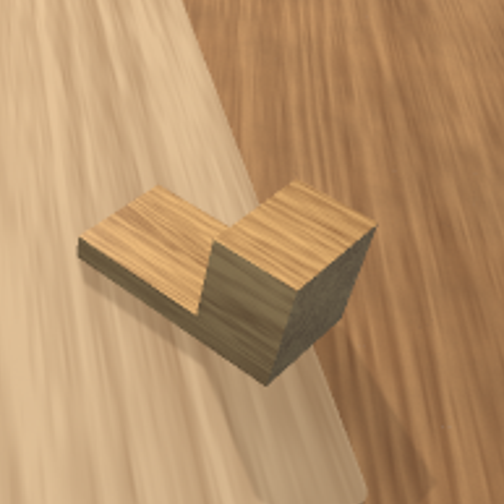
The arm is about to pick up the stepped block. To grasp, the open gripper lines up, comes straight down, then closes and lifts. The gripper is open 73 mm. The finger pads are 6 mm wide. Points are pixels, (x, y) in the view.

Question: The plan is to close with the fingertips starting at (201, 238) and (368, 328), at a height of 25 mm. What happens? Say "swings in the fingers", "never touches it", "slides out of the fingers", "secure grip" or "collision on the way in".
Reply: secure grip
